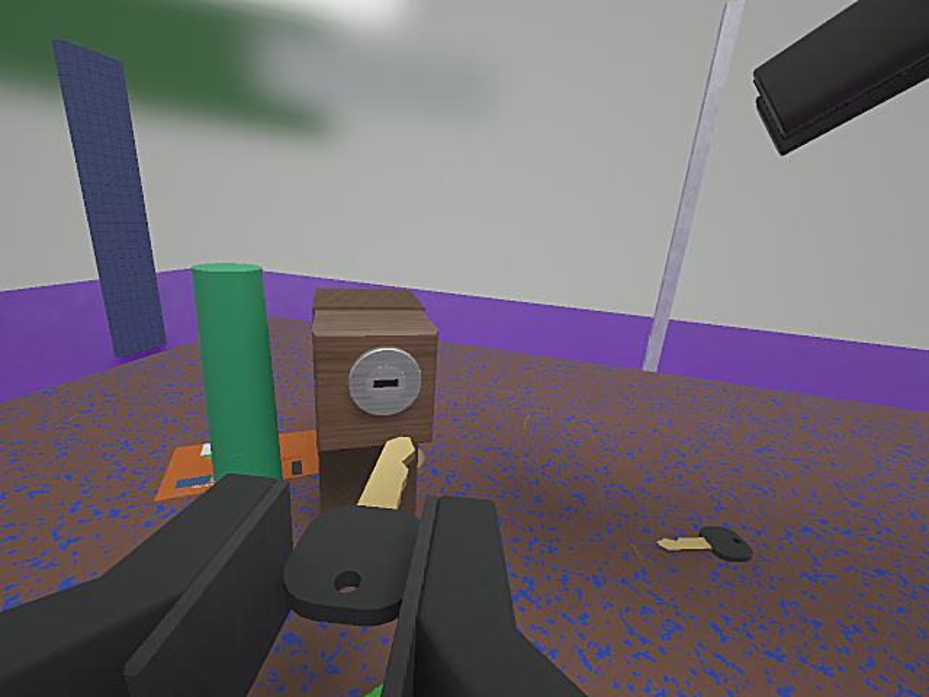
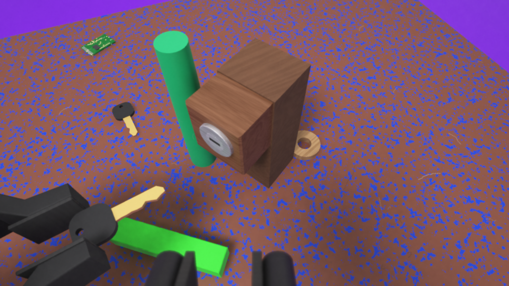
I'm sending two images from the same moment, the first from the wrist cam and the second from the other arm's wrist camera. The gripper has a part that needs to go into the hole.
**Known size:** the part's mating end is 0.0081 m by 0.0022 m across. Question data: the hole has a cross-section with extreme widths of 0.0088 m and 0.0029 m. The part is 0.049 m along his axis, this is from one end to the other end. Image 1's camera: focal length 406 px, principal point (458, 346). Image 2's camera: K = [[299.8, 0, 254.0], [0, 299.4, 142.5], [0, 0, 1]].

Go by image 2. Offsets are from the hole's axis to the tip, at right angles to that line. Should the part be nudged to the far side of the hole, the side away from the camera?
Yes
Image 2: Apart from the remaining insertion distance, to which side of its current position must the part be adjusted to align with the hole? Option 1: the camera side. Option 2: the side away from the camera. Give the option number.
2
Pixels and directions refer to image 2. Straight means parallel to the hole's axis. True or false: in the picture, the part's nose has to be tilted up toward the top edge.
True
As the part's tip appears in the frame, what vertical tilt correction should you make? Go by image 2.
Tip tilted up
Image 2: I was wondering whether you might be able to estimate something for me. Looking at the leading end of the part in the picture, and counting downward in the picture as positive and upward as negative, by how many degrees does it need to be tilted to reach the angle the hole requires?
-18°
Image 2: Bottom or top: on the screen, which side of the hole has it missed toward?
top
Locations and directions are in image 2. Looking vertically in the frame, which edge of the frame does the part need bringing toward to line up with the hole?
The bottom edge
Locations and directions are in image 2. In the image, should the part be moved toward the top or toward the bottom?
Bottom
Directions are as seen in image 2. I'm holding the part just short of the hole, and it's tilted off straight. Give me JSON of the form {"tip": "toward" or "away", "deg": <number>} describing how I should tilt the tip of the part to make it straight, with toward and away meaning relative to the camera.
{"tip": "away", "deg": 9}
